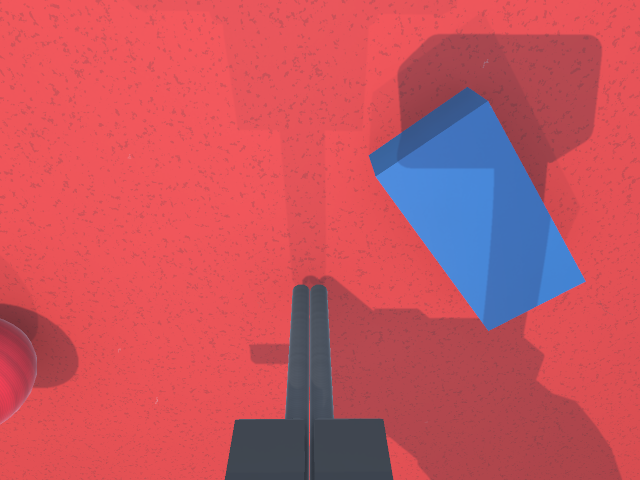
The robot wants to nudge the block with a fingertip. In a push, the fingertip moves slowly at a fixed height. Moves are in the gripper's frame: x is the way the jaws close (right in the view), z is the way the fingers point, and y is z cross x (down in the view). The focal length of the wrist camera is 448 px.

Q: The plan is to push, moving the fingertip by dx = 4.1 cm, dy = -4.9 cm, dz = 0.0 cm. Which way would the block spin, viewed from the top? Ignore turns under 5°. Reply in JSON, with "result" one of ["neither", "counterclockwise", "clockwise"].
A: {"result": "clockwise"}
